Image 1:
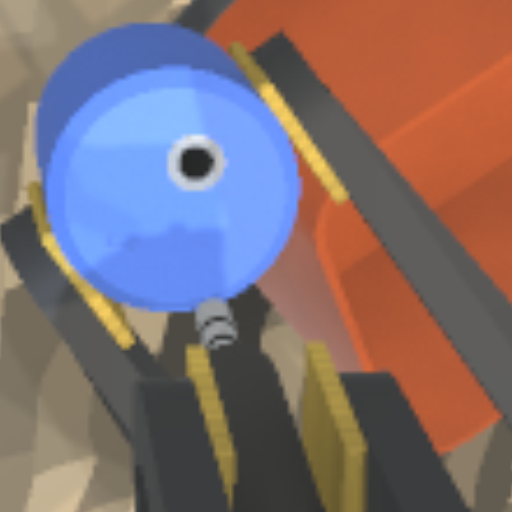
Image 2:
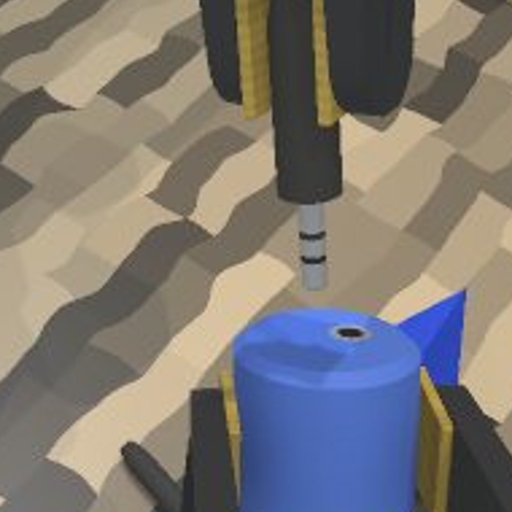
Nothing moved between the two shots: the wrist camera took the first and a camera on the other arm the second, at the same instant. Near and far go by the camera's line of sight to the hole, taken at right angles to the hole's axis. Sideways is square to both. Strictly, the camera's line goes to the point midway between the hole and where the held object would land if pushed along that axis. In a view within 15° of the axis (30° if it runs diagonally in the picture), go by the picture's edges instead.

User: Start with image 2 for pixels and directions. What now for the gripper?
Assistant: Tilt the held part's rear end 4° to the right and 7° further from the camera, pivoting on its tip. Move the held part 5.1 mm to the right and 11.4 mm further from the camera. Then guide it straight in.
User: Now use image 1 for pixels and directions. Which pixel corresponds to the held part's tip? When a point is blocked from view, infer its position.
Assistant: (211, 311)
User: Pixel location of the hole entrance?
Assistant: (195, 163)
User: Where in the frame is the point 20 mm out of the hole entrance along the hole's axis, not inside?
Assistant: (225, 220)
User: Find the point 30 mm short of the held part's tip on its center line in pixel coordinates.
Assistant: (261, 479)
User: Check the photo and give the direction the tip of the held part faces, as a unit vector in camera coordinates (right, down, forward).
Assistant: [-0.01, -0.30, 0.95]
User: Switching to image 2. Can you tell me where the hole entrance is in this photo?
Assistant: (350, 333)
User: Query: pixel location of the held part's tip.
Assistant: (315, 286)
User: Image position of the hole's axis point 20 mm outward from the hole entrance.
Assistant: (353, 203)
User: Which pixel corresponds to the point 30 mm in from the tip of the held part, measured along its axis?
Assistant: (303, 75)
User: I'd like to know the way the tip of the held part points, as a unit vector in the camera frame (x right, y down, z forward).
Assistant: [0.10, 0.94, 0.33]
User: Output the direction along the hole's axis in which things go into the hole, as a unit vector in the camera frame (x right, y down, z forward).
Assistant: [0.01, 0.97, 0.23]
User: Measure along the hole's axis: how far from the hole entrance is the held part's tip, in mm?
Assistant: 11.1 mm
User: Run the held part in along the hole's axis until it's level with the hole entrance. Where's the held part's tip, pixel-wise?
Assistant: (313, 362)
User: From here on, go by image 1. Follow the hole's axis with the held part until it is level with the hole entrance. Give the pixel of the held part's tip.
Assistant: (196, 275)
